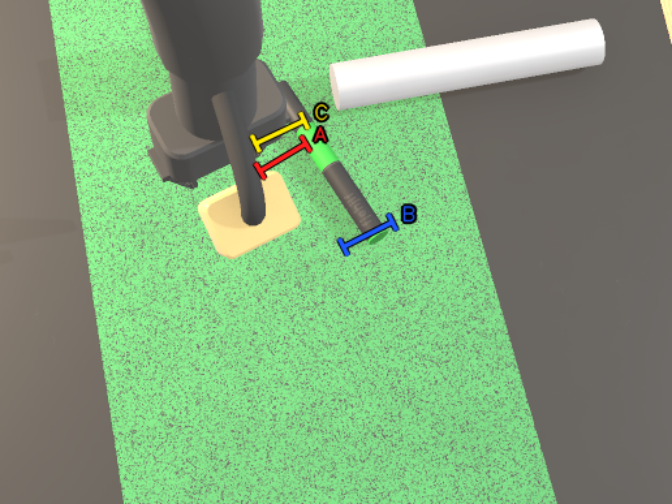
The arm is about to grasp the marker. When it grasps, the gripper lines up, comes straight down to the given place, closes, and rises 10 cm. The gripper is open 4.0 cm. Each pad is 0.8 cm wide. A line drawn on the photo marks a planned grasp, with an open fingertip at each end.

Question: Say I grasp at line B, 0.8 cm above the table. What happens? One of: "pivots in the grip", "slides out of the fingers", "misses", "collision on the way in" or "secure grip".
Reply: secure grip
